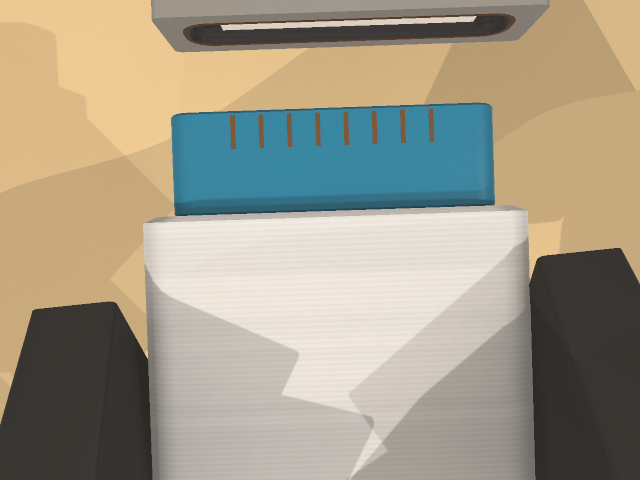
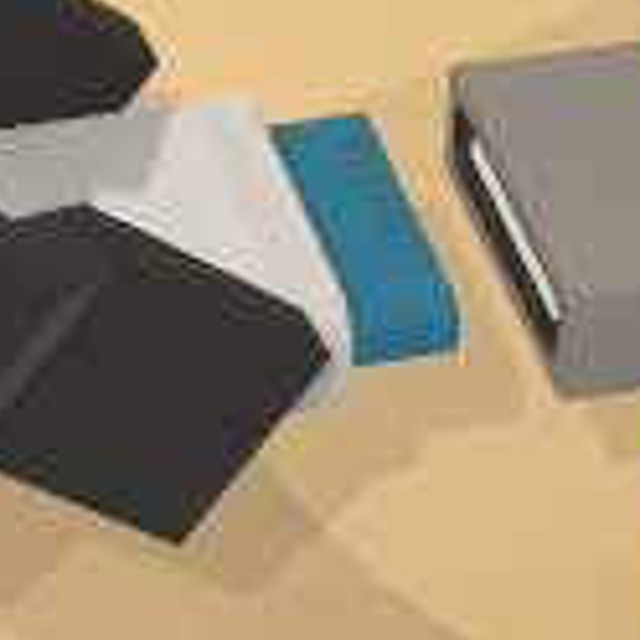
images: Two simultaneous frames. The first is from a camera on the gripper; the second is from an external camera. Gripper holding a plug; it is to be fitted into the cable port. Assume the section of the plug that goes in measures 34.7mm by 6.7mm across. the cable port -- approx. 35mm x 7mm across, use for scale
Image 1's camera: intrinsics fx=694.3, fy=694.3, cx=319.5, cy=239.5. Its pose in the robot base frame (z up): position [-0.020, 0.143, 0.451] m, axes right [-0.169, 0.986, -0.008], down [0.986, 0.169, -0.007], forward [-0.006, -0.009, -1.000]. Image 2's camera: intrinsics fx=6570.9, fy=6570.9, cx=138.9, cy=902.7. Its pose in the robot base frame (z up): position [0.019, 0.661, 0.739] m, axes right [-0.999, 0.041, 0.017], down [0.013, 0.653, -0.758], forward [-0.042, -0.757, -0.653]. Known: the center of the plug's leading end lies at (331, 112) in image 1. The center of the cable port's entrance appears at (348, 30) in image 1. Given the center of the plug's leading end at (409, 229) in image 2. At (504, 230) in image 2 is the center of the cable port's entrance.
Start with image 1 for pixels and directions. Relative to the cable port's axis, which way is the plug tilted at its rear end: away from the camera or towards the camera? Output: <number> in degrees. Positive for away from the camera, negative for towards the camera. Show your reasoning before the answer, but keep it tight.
Tip at (331, 112)
30 mm back along its center line: (340, 384)
If it were straight, that would be at (339, 386)
The difference has a component of 1.5 px away from the camera
At about 1.84 px/mm, that's 1.5 / 1.84 = 0.8 mm
Its rear end leans asin(0.8 / 30) = 2° that way, so its tip points towards the camera
Answer: +2
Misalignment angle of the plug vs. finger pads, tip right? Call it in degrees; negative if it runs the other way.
+4
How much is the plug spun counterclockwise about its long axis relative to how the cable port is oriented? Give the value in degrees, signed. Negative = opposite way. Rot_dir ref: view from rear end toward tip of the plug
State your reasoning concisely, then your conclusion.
Across its tip, its midline runs from (173, 117) to (489, 107)
Matched to the cable port, that would run from (173, 117) to (489, 107)
So it's rolled about 0°
Answer: 0
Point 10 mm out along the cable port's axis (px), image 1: (351, 121)
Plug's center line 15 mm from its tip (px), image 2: (258, 252)
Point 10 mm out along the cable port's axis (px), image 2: (405, 243)
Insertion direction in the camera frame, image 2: [0.97, -0.14, 0.19]
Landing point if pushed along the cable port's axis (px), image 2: (498, 217)
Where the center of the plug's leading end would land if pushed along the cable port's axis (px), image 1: (328, 31)
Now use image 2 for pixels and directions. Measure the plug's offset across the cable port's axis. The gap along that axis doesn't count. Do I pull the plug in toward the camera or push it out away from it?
Pull it in toward the camera, 1.8 mm.
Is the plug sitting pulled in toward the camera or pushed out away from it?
Pushed out away from the camera, 1.8 mm.
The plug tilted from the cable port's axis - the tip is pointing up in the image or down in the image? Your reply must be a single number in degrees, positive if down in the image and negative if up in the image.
-1
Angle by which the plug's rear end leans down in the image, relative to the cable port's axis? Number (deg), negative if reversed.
+1
